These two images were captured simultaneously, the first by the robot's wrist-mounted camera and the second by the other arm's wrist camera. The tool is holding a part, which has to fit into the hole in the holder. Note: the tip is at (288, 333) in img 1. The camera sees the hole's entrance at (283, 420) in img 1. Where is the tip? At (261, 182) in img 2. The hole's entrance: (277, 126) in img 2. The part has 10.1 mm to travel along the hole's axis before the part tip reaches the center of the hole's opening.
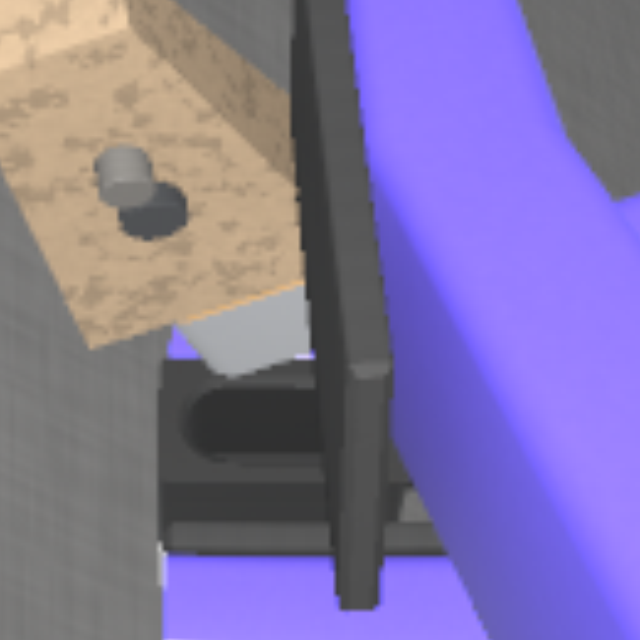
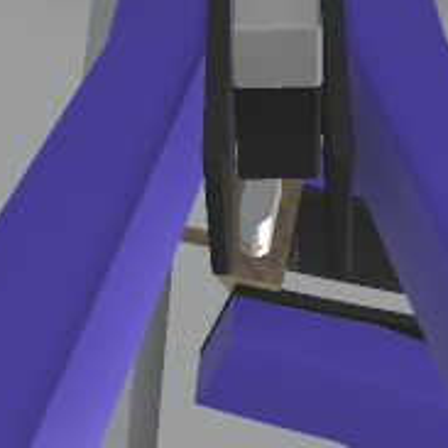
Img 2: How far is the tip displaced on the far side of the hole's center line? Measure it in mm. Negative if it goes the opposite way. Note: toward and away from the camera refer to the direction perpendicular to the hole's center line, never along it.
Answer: 0.0
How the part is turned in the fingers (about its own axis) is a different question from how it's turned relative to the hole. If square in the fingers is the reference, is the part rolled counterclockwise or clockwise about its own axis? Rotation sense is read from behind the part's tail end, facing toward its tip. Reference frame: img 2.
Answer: counterclockwise
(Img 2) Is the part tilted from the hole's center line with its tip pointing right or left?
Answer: right
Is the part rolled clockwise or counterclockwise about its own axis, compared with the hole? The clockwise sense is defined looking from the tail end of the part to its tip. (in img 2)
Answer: counterclockwise
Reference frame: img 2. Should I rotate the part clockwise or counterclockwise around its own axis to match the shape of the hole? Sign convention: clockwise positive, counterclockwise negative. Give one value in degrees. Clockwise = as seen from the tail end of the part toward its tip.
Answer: 11
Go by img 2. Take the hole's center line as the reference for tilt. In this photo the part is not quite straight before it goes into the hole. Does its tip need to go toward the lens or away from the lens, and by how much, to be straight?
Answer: Away from the lens, 21°
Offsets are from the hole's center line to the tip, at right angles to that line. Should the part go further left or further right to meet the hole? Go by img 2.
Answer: right
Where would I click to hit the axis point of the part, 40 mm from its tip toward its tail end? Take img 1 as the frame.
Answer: (43, 25)
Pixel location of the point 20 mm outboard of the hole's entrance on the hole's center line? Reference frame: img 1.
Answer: (292, 299)
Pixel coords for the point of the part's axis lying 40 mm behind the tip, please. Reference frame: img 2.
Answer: (258, 271)
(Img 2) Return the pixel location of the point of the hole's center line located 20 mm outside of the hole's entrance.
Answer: (280, 230)
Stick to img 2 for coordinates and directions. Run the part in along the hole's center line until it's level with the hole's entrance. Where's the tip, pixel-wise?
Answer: (260, 127)
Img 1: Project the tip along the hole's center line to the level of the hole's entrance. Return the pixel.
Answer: (284, 392)
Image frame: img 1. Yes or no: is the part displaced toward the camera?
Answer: No
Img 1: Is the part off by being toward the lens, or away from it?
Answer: Away from the lens, 2.1 mm.
